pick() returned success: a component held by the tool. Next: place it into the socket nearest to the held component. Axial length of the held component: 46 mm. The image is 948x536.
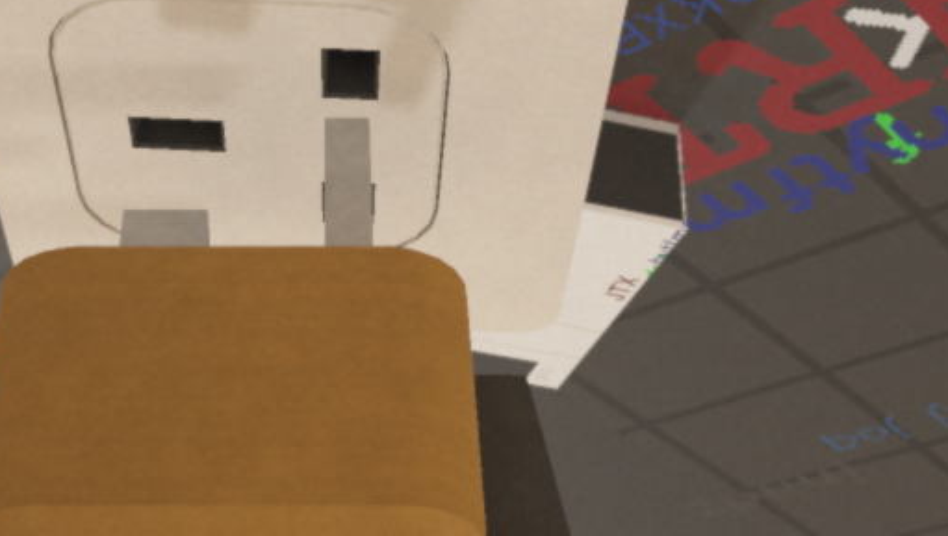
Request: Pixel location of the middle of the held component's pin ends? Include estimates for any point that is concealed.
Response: (245, 220)
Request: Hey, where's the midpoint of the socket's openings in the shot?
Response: (253, 138)
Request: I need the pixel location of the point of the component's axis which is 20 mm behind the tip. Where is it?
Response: (238, 390)
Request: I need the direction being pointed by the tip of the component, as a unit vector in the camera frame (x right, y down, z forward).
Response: [0.00, -0.69, 0.73]
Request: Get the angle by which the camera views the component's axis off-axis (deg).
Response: 48
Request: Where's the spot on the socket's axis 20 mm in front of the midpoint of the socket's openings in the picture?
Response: (235, 315)
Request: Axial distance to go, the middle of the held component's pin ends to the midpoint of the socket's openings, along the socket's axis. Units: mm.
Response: 9.5 mm
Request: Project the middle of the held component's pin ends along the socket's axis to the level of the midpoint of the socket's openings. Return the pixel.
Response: (253, 139)
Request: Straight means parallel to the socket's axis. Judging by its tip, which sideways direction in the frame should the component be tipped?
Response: Right
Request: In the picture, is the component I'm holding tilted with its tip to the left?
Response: Yes
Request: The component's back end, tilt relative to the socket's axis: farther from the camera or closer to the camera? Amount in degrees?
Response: 10° closer
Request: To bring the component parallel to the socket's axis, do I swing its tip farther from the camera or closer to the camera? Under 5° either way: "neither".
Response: Closer
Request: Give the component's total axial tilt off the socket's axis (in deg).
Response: 11
